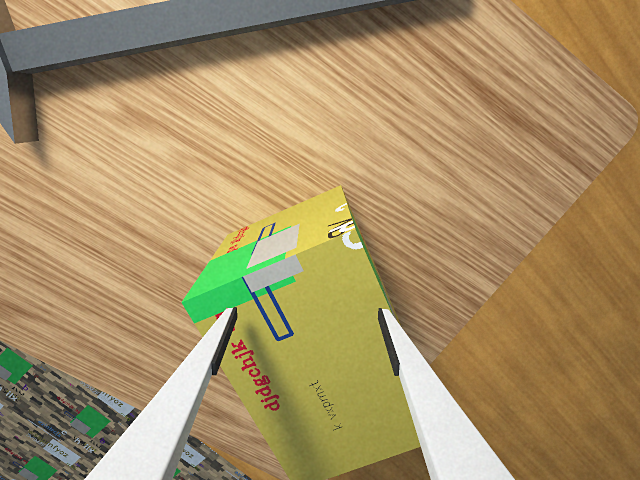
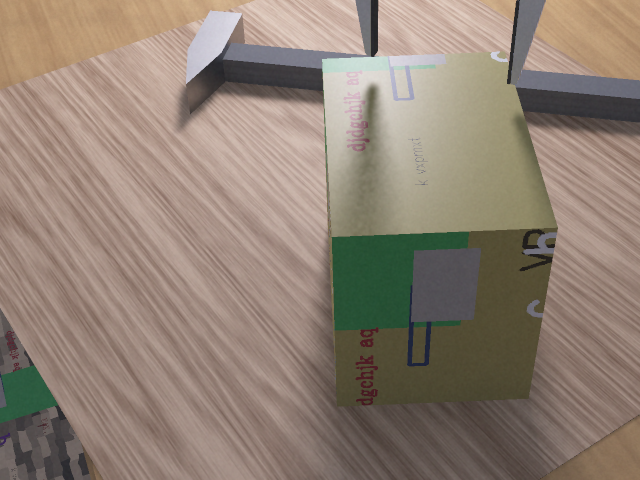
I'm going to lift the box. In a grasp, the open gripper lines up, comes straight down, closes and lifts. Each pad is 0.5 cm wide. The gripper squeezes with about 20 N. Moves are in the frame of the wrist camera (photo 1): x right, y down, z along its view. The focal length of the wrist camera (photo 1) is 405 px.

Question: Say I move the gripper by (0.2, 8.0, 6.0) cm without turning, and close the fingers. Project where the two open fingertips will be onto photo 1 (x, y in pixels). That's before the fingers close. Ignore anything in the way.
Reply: (262, 436) and (366, 436)

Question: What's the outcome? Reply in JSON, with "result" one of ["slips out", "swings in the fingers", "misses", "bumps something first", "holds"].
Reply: {"result": "slips out"}

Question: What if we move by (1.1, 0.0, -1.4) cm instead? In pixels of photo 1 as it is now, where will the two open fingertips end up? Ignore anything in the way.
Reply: (260, 318) and (413, 319)

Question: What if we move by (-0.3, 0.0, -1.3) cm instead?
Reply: (223, 318) and (375, 319)

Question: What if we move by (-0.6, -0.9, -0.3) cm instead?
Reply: (221, 292) and (365, 293)

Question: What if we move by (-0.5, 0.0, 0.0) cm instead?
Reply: (226, 312) and (366, 313)
